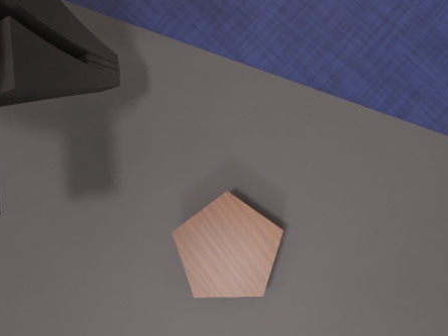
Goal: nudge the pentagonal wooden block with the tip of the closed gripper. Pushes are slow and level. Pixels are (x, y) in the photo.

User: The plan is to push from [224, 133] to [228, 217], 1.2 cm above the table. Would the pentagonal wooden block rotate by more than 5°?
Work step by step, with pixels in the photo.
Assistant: In the photo, it goes mostly down.
The center of mass is at [230, 248].
The push's line passes through the center of mass.
Pushing down, through the center of mass, slides it with almost no turn.
Answer: No.
